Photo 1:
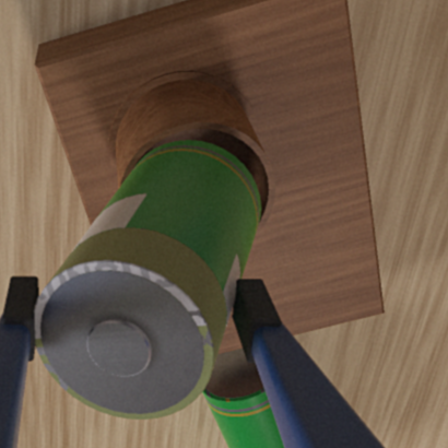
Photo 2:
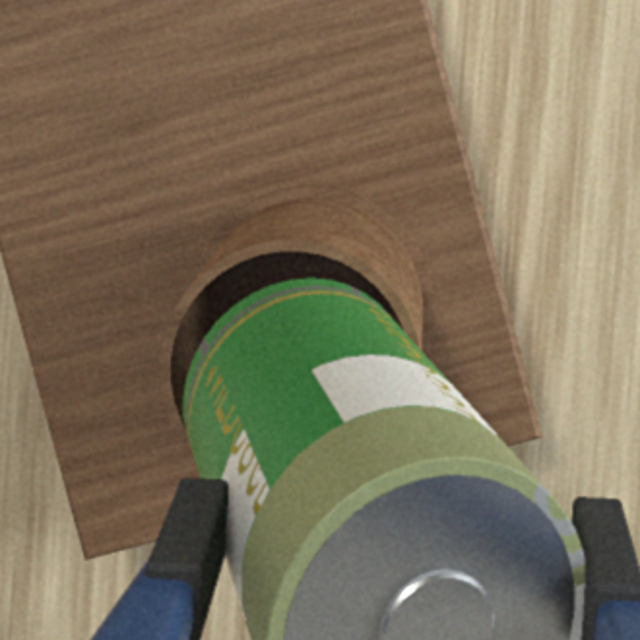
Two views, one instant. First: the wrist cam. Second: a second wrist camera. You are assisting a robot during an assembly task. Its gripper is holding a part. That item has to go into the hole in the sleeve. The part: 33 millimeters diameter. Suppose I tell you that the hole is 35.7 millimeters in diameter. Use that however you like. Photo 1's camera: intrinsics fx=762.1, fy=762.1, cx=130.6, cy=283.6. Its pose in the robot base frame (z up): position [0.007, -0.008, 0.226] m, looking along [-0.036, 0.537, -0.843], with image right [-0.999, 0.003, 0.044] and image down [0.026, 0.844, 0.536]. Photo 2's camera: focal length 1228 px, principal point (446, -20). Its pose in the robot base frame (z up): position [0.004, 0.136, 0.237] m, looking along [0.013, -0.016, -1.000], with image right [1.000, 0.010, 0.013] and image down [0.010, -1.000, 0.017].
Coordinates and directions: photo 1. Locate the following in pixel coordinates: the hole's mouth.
(197, 197)

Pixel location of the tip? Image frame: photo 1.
(192, 205)

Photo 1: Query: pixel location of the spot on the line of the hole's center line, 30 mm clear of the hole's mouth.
(213, 258)

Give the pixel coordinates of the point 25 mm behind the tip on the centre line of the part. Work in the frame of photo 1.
(168, 252)

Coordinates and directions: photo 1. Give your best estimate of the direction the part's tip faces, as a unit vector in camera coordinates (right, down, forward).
[0.27, -0.49, 0.83]

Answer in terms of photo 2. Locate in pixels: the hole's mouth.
(290, 370)

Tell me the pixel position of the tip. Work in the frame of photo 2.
(299, 391)

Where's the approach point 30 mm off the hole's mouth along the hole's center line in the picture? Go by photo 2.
(263, 451)

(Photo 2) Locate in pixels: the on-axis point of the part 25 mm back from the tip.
(342, 466)

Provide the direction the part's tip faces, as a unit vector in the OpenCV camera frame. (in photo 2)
[-0.33, -0.06, 0.94]

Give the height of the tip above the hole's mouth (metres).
0.006

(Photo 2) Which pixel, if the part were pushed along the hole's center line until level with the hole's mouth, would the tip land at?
(304, 376)

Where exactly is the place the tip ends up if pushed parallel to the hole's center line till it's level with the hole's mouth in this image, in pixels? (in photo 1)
(189, 194)

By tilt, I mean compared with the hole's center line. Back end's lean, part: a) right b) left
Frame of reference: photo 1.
b

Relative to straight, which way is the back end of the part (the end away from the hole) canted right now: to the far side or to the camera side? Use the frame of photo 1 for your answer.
Camera side

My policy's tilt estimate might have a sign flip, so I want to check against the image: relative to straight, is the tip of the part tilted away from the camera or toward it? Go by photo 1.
The tip is tilted away from the camera.

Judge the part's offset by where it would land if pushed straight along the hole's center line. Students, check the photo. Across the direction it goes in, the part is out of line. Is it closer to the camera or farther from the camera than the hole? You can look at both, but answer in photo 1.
Closer

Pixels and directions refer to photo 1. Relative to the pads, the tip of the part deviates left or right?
right

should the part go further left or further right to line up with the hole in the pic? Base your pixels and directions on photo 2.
further left

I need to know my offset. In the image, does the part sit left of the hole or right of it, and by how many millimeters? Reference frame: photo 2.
Right of it, 2 mm
